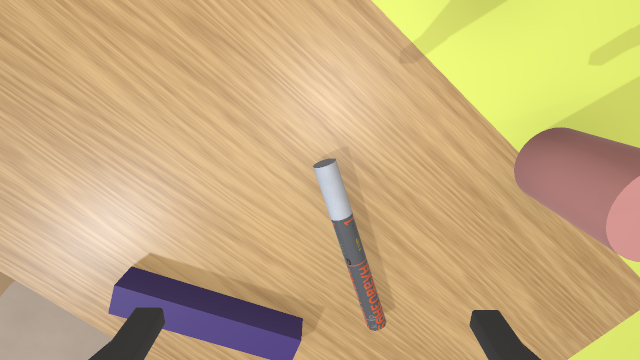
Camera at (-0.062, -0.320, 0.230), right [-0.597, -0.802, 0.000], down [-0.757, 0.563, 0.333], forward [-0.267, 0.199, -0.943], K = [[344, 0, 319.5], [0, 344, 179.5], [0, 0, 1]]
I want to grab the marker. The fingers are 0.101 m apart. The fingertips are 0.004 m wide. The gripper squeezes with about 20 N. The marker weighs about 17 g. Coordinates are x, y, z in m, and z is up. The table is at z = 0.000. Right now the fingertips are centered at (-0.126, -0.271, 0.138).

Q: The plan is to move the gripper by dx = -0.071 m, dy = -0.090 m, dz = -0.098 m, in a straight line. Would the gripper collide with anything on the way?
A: Yes
